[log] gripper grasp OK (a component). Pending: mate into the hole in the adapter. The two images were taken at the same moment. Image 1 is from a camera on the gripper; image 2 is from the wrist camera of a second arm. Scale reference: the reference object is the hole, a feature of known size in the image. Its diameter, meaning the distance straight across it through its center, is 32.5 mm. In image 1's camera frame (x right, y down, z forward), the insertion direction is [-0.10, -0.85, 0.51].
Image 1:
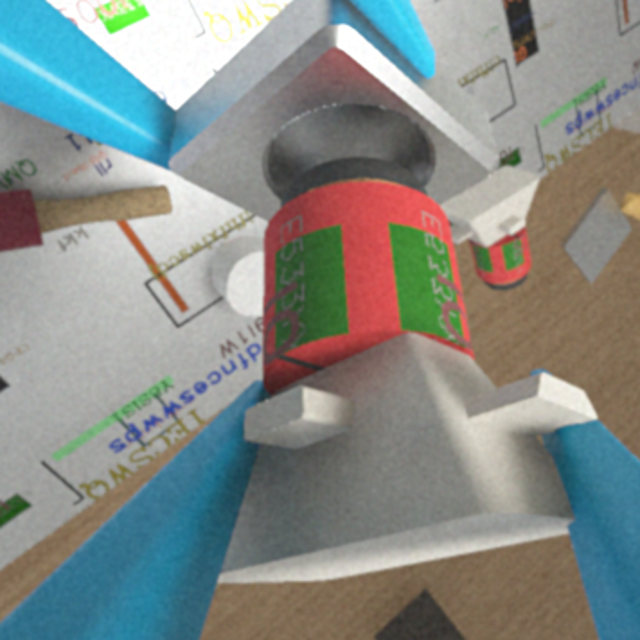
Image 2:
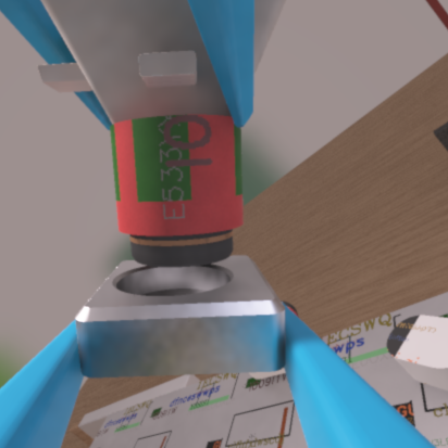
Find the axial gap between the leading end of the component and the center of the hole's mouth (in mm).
5.3 mm
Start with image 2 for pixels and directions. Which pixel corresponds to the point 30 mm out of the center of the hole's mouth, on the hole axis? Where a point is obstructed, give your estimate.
[166, 170]
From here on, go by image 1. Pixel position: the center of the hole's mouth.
[350, 168]
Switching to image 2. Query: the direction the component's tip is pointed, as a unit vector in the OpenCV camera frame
[0.05, 0.98, 0.18]
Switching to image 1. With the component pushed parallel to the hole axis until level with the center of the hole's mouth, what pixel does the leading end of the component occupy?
[353, 183]
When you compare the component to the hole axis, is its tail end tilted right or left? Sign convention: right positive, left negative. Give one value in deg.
0
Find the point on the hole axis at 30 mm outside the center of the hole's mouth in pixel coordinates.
[361, 301]
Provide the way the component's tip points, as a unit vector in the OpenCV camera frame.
[-0.10, -0.85, 0.51]
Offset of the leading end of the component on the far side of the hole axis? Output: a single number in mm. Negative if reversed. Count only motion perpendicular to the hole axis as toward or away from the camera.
4.7
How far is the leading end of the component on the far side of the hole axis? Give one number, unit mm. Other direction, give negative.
4.7
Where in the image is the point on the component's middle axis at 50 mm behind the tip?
[376, 454]
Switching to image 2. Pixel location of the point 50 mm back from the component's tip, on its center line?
[172, 74]
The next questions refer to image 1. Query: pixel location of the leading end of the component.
[354, 204]
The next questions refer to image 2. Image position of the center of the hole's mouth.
[173, 276]
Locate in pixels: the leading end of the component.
[182, 255]
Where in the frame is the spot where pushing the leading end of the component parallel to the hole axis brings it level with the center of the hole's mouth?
[183, 272]
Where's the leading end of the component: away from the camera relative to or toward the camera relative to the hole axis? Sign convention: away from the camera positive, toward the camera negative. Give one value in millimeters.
3.6
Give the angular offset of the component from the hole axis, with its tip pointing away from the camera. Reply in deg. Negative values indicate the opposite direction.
0
